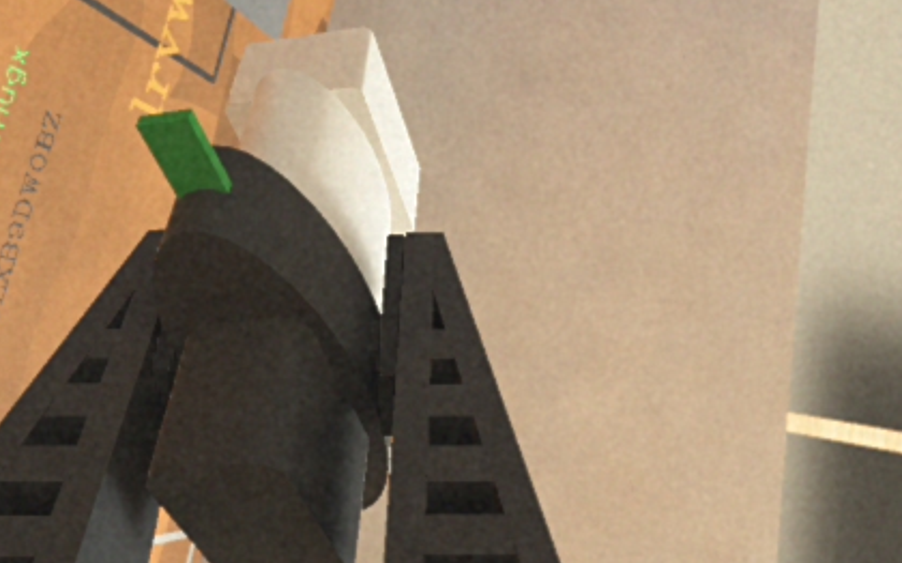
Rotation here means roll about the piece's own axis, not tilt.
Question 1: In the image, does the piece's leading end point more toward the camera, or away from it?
away
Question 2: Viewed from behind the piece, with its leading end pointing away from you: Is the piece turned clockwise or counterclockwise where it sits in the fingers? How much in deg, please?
counterclockwise, 13°
